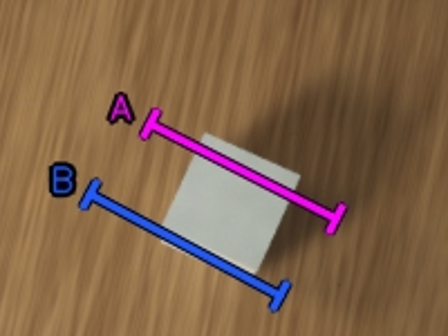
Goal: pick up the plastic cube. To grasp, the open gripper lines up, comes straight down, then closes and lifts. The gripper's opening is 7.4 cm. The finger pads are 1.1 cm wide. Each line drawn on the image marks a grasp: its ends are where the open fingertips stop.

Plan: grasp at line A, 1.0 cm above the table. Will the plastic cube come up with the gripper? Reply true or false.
true
